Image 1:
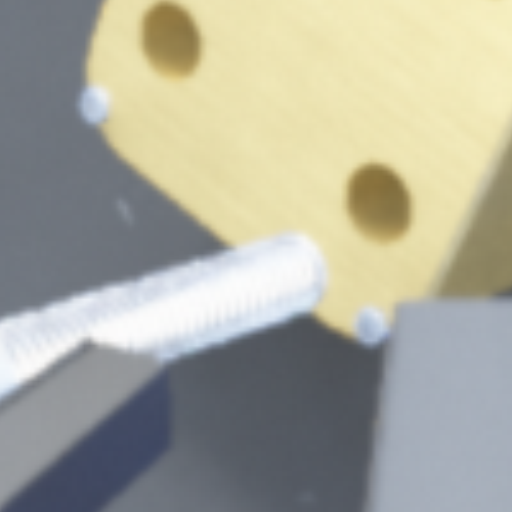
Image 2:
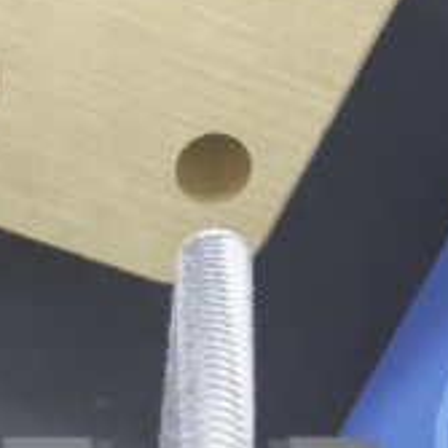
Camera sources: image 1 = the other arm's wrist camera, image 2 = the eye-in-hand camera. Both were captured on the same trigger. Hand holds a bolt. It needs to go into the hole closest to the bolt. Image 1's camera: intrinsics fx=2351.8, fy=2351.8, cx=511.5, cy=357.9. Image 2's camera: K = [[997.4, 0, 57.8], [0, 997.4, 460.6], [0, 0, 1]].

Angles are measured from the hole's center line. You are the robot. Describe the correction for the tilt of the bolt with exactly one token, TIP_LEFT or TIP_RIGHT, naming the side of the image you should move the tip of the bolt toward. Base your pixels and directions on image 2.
TIP_LEFT
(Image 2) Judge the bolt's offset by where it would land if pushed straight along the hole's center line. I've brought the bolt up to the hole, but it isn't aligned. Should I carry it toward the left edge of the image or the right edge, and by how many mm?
The right edge, 0.8 mm
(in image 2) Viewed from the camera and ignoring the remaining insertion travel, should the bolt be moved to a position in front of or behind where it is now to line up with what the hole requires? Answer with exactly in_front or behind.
in_front
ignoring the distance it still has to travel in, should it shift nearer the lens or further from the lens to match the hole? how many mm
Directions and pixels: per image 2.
nearer the lens, 5.1 mm
